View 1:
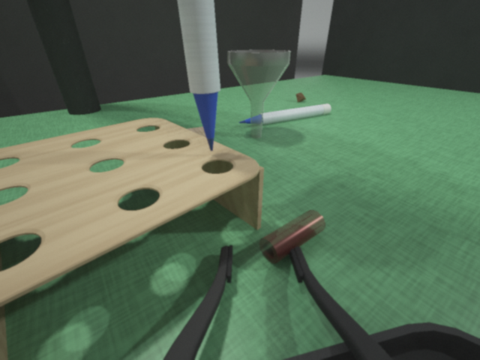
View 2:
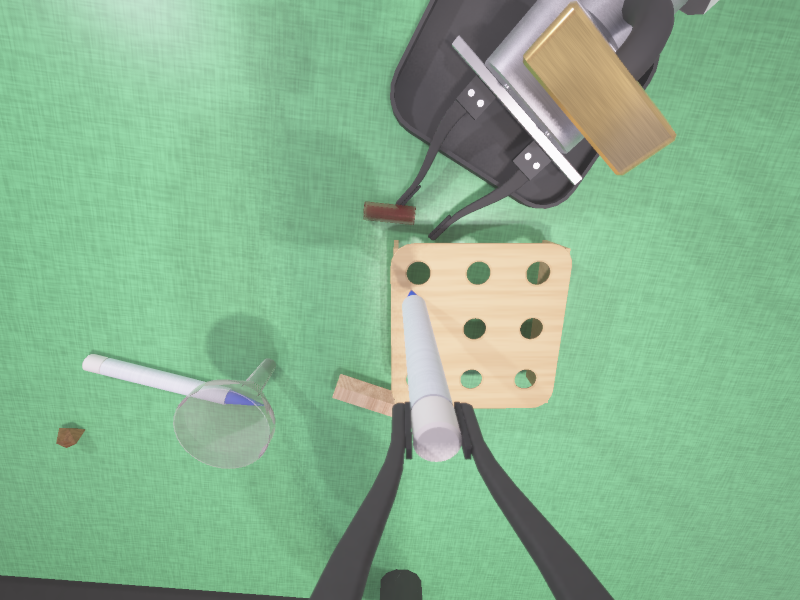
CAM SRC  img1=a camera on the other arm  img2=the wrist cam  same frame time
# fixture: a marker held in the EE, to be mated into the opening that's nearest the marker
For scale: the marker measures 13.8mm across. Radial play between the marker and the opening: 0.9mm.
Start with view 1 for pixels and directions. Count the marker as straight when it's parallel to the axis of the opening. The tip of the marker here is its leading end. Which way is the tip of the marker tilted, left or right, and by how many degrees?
Right, 2 degrees
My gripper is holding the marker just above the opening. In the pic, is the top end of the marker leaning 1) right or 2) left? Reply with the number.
2
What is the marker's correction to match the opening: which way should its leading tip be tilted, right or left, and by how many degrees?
Left, 2 degrees
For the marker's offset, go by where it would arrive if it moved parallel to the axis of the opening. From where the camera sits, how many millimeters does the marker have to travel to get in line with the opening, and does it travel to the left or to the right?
2.4 mm, to the right
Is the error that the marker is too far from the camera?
Yes
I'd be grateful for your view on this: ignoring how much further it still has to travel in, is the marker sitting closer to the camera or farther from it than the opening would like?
farther
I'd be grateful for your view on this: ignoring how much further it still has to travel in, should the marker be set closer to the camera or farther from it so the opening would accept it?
closer
